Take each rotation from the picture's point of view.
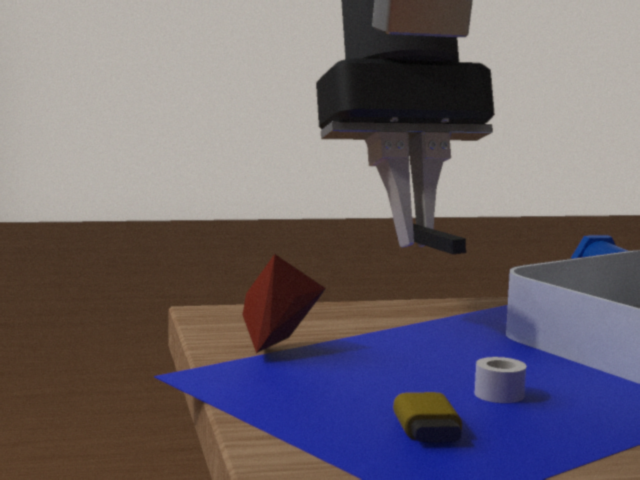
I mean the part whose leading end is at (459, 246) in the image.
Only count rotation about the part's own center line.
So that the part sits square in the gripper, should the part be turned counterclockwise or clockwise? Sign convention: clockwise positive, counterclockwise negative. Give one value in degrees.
4
